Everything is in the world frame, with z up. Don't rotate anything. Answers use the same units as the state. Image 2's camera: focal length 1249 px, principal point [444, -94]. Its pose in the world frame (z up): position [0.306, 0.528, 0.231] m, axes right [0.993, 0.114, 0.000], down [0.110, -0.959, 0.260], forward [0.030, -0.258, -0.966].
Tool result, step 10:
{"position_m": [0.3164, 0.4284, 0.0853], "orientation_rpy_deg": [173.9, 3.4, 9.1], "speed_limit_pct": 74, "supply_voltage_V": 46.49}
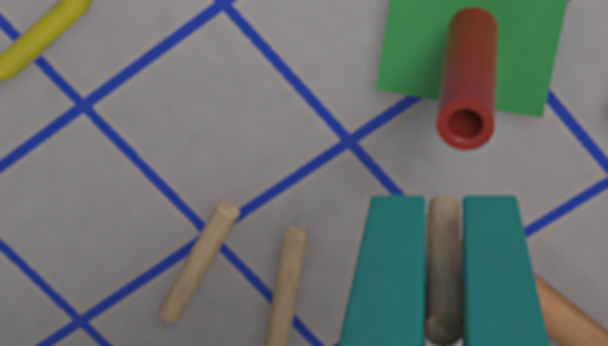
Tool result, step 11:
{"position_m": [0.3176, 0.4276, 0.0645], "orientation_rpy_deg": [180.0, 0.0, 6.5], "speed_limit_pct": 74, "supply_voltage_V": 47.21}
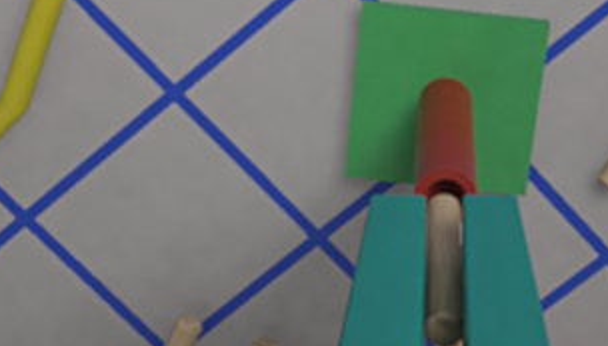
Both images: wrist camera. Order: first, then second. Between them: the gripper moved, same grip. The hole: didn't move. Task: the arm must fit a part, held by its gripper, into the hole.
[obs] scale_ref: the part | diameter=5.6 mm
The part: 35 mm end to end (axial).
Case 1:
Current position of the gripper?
[0.3176, 0.4276, 0.0645]

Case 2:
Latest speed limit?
74%

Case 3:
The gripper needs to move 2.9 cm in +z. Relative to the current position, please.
[0.0000, 0.0000, 0.0290]

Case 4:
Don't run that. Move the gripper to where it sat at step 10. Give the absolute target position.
[0.3164, 0.4284, 0.0853]
